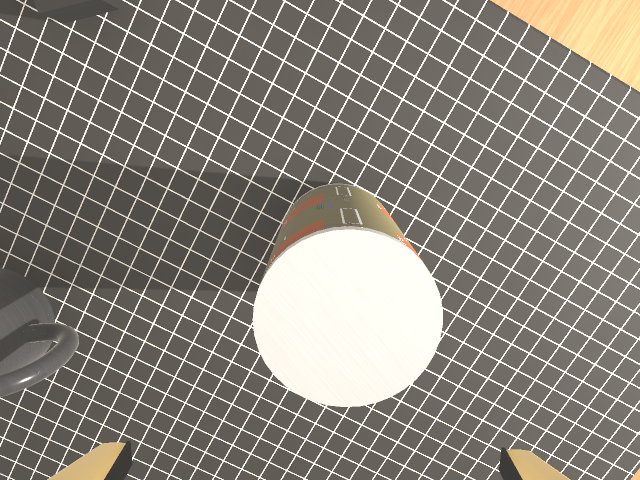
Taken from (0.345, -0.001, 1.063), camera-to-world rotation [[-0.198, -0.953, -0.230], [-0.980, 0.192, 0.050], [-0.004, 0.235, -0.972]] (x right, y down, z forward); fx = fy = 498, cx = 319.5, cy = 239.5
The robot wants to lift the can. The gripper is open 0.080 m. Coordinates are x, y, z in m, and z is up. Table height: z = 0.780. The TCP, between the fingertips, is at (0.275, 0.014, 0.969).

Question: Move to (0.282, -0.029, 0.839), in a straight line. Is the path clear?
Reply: No

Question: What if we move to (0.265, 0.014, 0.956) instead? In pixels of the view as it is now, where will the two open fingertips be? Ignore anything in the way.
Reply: (163, 453) and (486, 458)
